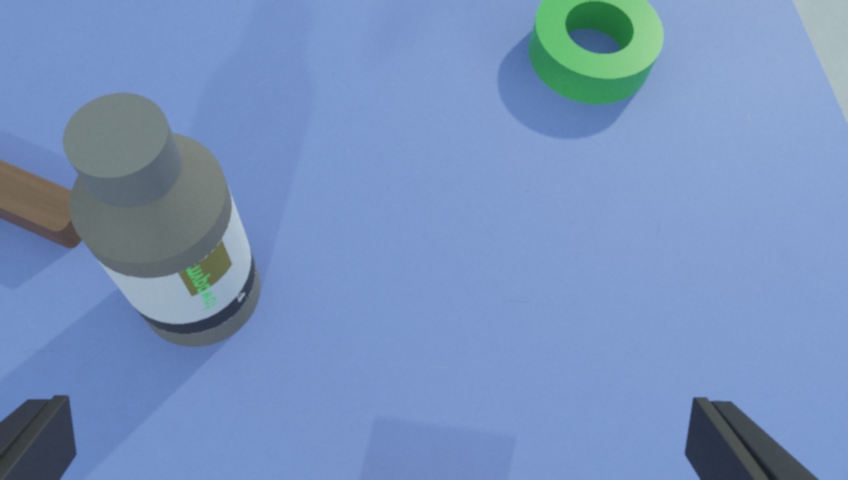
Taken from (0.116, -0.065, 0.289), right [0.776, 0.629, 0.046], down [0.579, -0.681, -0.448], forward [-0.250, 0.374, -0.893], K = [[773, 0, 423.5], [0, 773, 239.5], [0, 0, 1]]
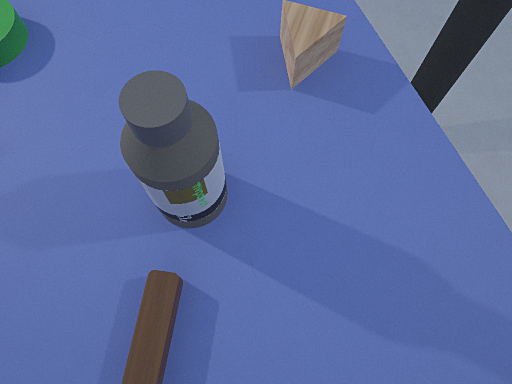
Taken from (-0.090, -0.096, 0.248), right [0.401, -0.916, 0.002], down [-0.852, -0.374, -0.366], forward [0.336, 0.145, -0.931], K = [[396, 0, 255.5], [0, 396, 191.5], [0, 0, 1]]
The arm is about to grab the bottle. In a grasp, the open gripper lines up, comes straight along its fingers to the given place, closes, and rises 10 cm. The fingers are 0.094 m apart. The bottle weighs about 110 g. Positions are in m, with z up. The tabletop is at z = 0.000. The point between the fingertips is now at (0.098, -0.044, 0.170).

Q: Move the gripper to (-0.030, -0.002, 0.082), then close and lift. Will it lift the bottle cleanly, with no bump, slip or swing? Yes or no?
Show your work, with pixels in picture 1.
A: Open fingertips: (10, 128) and (310, 133)
Their height above the table: 0.082 m
Way in: clear.
The fingers overlap it by 0.044 m from their tips.
Width at the pads: 0.028 m
Once gripped, the pads press on it head-on.
Weight: about 110 g
Center of mass: (171, 237)
The pads can hold that.
Answer: Yes

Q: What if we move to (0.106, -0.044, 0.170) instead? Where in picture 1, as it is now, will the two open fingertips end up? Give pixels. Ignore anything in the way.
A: (111, 460) and (734, 460)

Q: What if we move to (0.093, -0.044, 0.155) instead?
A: (87, 426) and (630, 427)

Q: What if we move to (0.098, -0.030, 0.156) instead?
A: (166, 381) and (698, 383)

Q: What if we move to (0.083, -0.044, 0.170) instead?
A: (11, 363) and (608, 366)

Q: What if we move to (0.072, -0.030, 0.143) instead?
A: (90, 317) and (562, 321)

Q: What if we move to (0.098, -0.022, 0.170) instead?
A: (182, 320) and (752, 324)

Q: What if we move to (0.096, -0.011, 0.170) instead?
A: (220, 267) and (771, 273)
